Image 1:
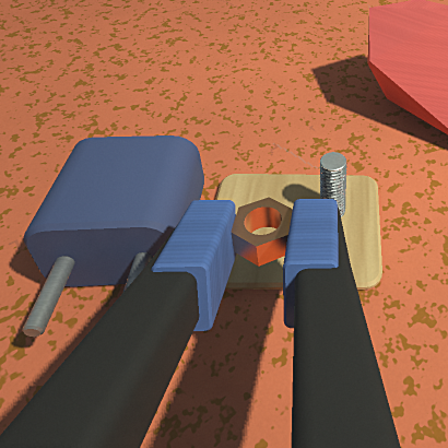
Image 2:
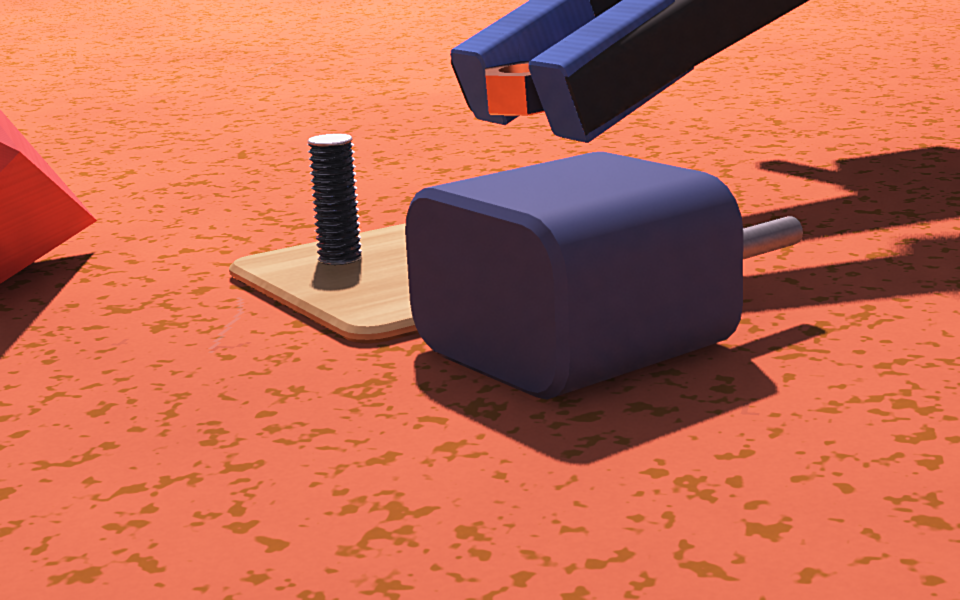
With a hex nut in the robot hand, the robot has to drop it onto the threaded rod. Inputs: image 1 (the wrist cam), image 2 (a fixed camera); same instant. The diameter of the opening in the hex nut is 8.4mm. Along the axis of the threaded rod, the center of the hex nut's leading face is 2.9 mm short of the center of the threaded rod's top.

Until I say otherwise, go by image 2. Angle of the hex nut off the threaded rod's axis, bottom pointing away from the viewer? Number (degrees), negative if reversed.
1
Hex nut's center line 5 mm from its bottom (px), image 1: [263, 225]
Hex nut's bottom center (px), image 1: [265, 240]
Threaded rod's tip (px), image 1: [333, 160]
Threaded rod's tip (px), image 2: [330, 138]
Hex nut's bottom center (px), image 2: [525, 107]
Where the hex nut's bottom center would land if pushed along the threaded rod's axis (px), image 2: [526, 124]
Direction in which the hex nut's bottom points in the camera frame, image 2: [0.09, 0.94, 0.33]
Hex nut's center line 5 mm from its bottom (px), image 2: [523, 78]

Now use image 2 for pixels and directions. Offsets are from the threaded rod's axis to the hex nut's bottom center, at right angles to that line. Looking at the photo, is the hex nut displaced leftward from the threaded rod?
No

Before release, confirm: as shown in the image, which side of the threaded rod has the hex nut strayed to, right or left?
Right

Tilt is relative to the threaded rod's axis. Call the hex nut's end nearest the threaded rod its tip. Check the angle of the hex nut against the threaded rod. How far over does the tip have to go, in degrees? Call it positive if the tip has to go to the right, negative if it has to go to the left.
-2°

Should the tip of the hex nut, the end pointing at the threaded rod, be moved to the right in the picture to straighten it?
No
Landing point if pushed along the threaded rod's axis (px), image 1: [266, 248]

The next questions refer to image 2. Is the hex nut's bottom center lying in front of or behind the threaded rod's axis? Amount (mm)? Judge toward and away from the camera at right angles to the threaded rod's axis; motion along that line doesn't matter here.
2.4 mm behind

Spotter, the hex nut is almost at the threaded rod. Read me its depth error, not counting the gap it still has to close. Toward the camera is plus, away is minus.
-2.4 mm
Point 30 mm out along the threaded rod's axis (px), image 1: [334, 74]

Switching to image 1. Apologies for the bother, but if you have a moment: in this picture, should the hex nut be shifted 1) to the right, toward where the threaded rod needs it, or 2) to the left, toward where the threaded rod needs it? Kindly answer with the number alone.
1
